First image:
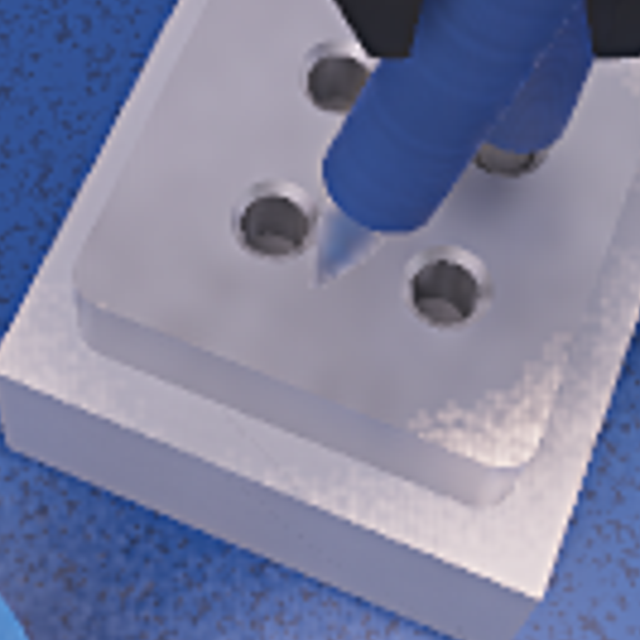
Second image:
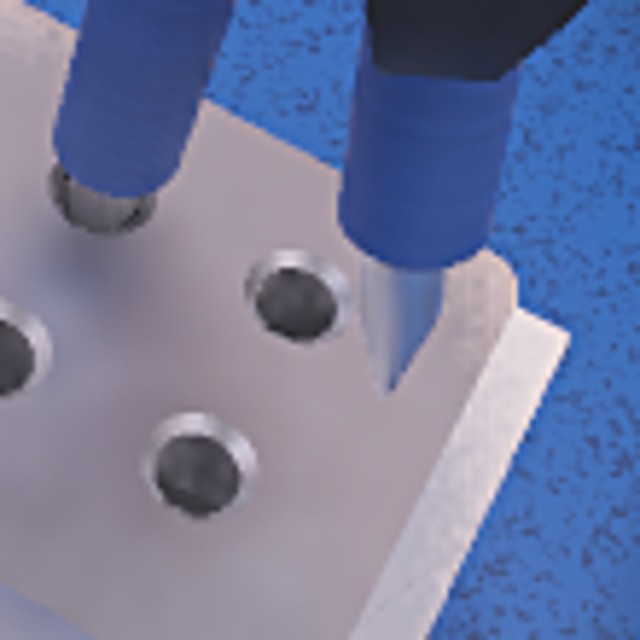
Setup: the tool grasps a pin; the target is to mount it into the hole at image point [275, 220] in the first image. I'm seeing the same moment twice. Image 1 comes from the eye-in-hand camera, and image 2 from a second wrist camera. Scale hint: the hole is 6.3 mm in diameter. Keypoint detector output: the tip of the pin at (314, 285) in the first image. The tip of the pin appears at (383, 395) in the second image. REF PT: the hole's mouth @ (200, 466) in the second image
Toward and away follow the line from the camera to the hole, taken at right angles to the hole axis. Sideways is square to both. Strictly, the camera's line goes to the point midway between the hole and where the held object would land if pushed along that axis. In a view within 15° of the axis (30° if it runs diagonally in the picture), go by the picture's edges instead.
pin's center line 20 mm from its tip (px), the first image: (401, 149)
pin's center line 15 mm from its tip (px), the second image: (412, 226)
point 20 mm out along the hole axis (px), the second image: (266, 321)
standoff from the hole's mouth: 0.0092 m
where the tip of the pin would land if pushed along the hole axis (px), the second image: (348, 457)
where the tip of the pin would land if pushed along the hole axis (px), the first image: (307, 327)

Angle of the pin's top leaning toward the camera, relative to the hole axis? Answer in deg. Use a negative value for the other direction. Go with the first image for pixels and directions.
-11

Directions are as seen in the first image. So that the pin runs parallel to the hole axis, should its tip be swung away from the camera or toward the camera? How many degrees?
away, 11°

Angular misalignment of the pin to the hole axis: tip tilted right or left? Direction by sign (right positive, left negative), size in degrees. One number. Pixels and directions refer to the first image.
-14

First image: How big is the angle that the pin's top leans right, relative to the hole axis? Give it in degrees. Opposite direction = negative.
+14

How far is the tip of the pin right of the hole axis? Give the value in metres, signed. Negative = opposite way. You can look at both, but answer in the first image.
+0.0043

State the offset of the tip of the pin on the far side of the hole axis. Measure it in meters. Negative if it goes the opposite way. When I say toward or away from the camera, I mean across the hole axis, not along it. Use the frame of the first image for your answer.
-0.0100

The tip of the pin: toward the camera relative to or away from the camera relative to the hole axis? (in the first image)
toward
